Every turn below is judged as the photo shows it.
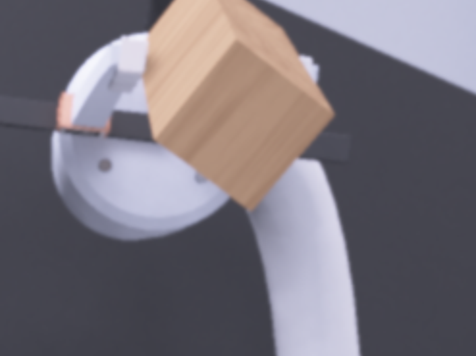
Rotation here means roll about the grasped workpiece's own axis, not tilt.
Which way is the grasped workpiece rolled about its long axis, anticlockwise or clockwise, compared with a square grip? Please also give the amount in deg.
30.2 degrees clockwise

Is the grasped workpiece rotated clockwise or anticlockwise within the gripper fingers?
Clockwise
